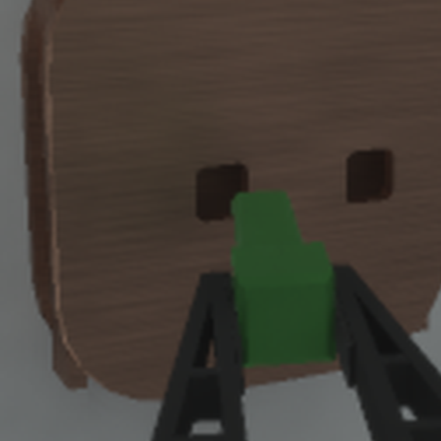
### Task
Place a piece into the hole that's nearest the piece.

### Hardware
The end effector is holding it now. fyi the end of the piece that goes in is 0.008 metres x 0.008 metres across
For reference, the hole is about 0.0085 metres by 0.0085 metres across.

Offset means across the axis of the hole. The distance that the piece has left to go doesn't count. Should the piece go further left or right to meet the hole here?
left
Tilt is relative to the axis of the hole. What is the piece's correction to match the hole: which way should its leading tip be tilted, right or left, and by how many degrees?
Left, 20 degrees
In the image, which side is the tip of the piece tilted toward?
Right
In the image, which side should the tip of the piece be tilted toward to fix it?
Left
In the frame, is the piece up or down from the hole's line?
It's down from the line in the frame.
